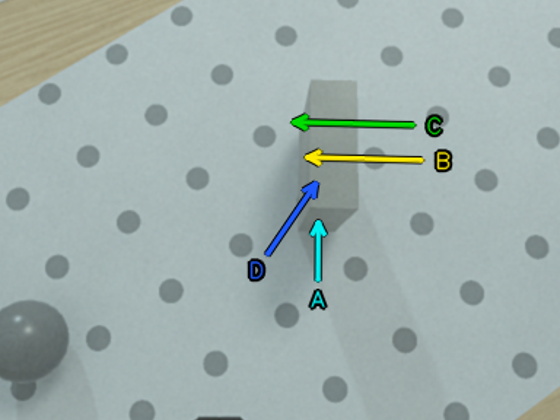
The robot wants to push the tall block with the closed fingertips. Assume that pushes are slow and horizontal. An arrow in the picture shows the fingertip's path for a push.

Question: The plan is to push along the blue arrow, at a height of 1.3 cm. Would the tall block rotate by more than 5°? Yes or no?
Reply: Yes
